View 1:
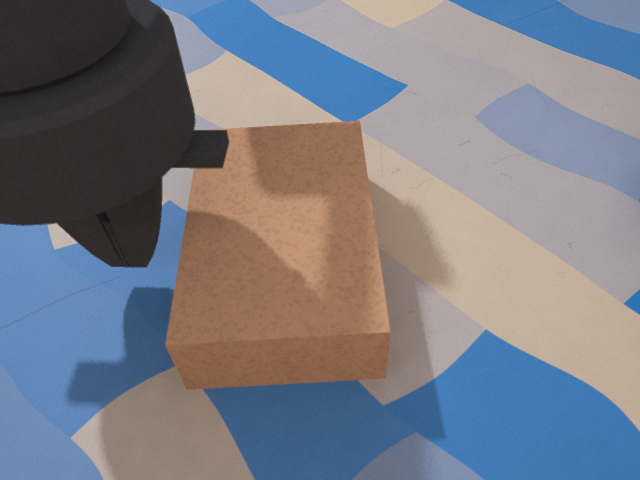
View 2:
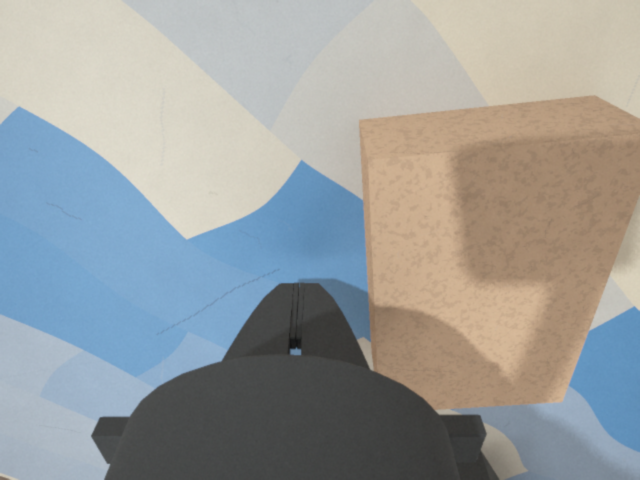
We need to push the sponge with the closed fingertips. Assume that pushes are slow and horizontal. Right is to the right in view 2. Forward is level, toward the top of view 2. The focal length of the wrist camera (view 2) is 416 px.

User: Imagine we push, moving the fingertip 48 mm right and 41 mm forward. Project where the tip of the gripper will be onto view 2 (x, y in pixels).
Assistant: (446, 191)

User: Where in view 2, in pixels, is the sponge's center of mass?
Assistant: (471, 276)

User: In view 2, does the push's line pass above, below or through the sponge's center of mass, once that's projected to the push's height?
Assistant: Above it

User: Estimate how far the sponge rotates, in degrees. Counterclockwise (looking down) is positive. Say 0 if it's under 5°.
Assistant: -33

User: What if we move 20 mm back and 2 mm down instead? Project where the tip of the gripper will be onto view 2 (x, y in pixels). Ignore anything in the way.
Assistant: (302, 321)

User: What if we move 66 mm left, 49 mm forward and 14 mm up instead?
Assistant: (56, 188)

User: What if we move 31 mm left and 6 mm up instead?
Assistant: (214, 299)

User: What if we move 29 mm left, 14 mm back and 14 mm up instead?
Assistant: (220, 342)

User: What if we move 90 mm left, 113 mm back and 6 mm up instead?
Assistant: (131, 460)
